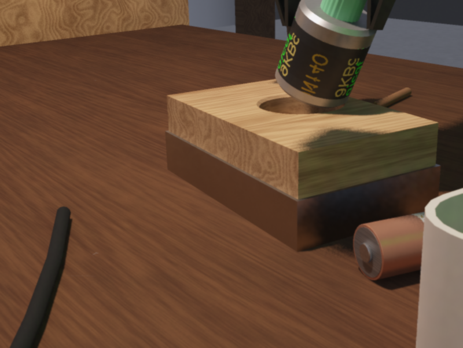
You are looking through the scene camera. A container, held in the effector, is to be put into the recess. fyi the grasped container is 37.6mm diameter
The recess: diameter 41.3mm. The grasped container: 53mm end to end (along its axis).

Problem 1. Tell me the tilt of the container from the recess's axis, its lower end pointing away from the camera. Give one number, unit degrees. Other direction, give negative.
+15.9

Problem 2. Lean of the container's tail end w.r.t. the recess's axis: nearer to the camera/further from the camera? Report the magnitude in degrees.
15.9° nearer

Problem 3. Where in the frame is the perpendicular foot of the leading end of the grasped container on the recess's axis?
(300, 87)

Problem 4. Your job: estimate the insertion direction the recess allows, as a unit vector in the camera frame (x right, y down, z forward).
[0.03, 0.94, 0.33]

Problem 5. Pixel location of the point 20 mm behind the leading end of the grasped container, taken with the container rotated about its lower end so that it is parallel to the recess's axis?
(310, 47)

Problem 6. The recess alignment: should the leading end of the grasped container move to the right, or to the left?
left

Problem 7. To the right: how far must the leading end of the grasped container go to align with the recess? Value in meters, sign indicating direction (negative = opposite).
-0.0048

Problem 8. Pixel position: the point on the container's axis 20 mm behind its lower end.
(324, 52)

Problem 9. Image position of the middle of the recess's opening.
(300, 103)

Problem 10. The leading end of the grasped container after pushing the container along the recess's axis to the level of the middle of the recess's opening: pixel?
(310, 104)

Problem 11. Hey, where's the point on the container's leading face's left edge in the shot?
(277, 79)

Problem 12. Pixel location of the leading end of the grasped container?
(310, 88)

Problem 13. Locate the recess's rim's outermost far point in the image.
(300, 94)

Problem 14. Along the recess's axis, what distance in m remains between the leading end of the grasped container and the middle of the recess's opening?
0.0079 m

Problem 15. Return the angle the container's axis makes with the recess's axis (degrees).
24.1
